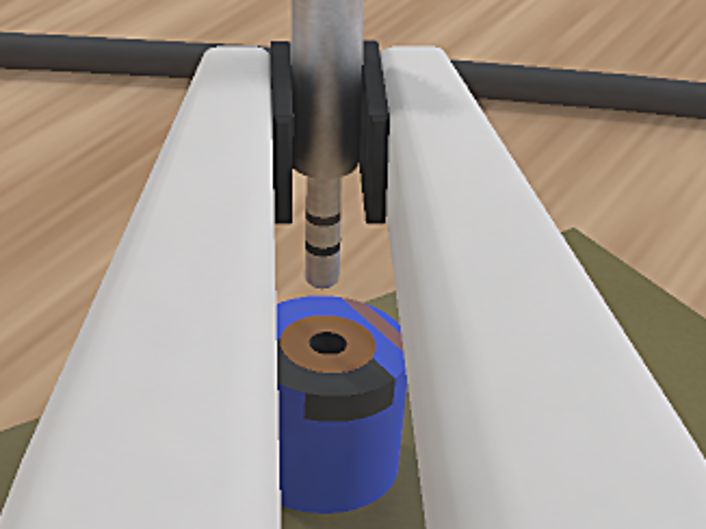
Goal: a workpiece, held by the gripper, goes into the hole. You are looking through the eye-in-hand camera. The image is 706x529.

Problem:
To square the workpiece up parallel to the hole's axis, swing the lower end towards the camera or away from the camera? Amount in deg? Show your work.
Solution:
Lower end at (321, 282)
30 mm back along its center line: (327, 11)
If it were straight, that would be at (341, 11)
The difference has a component of 0.5 px towards the camera
At about 4.51 px/mm, that's 0.5 / 4.51 = 0.1 mm
Its tail end leans asin(0.1 / 30) = 0° that way
Final answer: 0°
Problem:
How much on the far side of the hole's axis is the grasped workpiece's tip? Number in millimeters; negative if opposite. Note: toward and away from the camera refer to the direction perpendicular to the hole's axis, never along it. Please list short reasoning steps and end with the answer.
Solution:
Lower end at (321, 282), hole at (328, 343)
Gap along the axis ≈ 8.1 mm
Pushed straight in, it lands at (317, 347)
Its miss has a component of 4.9 px towards the camera
Scale that way ≈ 5.83 px/mm
Offset = 4.9 / 5.83 = 0.8 mm
Final answer: -0.8
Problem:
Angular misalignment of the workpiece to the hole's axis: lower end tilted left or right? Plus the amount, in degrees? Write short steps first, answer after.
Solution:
Lower end at (321, 282)
30 mm back along its center line: (327, 11)
If it were straight, that would be at (341, 11)
The difference has a component of 14.3 px left
At about 10.79 px/mm, that's 14.3 / 10.79 = 1.3 mm
Its tail end leans asin(1.3 / 30) = 2° that way, so its lower end points right
Final answer: Right, 2°
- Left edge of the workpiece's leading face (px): (309, 281)
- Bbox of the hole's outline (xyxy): [308, 332, 347, 355]
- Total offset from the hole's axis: 1.4 mm
